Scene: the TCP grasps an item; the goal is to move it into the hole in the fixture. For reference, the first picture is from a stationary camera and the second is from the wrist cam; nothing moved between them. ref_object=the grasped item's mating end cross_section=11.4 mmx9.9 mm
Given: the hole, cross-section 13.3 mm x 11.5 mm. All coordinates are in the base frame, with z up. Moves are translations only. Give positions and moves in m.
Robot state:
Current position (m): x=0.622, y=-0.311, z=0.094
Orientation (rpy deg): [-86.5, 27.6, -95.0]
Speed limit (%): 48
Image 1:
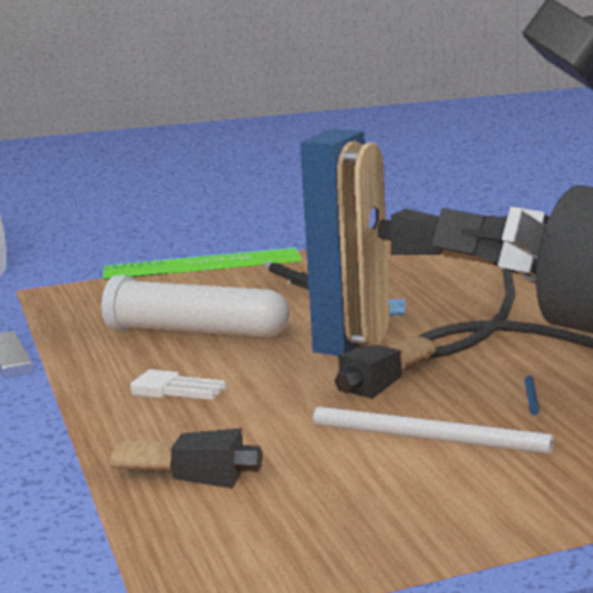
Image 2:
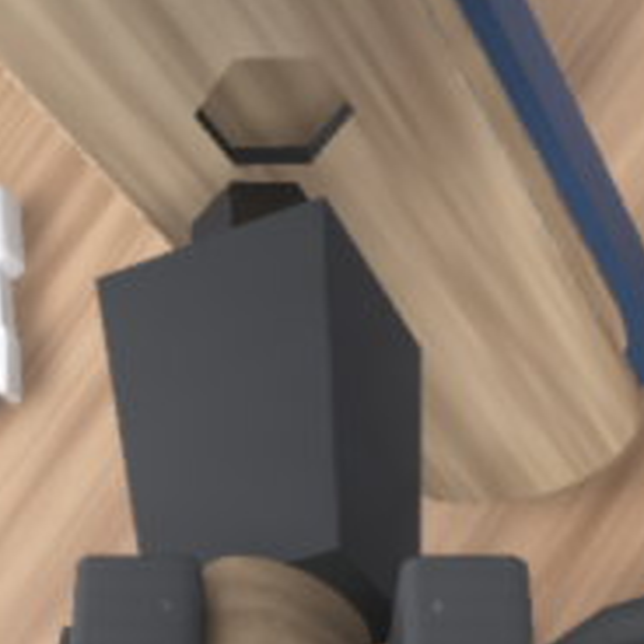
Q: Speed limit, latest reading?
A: 48%
